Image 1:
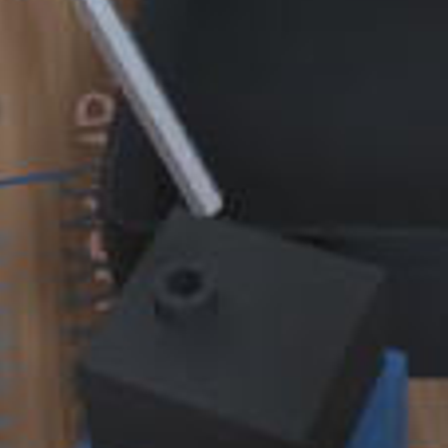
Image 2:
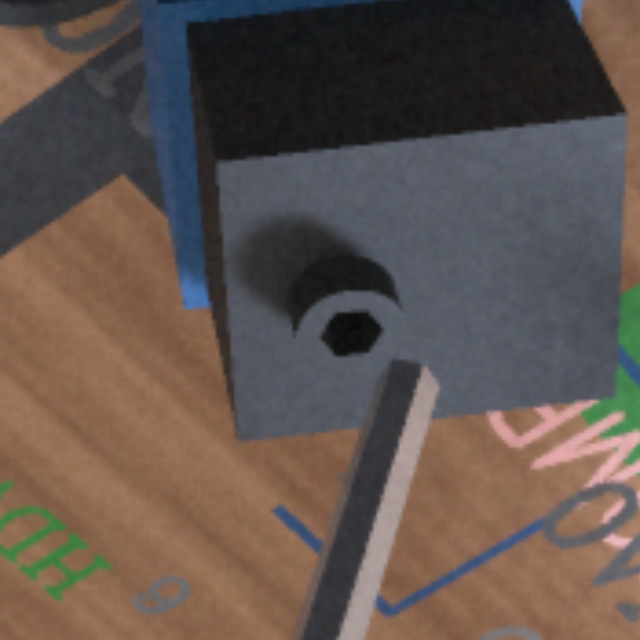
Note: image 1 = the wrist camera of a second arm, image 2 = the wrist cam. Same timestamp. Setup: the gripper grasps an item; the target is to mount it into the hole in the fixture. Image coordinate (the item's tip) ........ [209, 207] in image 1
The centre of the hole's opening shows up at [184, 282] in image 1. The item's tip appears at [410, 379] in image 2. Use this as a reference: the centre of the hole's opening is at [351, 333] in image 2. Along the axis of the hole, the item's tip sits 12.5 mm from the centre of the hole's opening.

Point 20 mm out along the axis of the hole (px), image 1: [172, 192]
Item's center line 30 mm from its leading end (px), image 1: [121, 51]
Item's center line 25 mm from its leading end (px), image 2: [341, 594]
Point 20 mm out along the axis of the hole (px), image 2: [396, 491]
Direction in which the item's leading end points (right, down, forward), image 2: [0.35, -0.48, 0.80]
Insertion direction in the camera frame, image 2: [-0.06, -0.49, 0.87]
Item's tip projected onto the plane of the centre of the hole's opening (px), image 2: [380, 285]
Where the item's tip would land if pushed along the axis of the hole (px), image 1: [215, 262]

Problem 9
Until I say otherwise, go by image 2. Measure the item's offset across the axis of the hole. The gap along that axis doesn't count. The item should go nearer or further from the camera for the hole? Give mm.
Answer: Further, 5 mm.

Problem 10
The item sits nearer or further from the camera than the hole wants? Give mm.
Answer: Nearer, 5 mm.

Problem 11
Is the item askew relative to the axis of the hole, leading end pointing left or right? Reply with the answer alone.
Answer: Right

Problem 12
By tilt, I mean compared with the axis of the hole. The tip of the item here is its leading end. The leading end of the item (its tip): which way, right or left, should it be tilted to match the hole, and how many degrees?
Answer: Left, 23°

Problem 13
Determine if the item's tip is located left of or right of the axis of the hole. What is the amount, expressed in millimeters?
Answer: Right, 4 mm

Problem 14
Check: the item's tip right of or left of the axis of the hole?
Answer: Right
